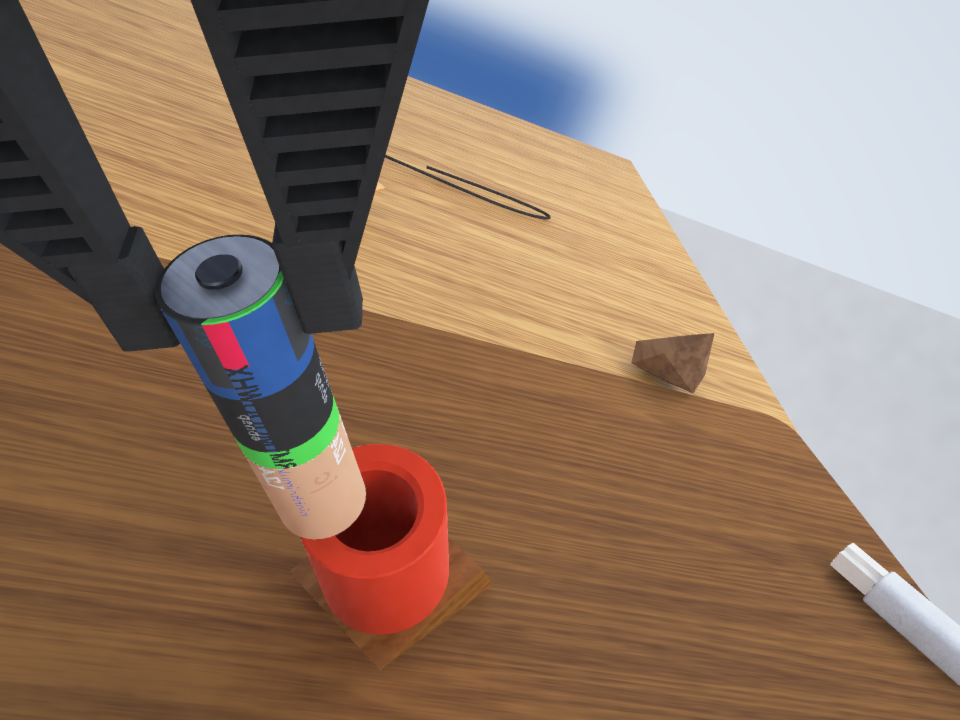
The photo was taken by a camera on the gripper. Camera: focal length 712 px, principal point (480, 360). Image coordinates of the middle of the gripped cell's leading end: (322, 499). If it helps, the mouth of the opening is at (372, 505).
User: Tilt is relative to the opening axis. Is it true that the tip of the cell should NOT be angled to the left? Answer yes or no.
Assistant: no

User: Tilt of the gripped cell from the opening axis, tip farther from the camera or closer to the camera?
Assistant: Closer
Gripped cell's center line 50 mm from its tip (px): (252, 344)
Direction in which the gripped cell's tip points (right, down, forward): [0.05, 0.64, 0.77]
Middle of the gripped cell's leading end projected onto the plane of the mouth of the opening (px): (325, 508)
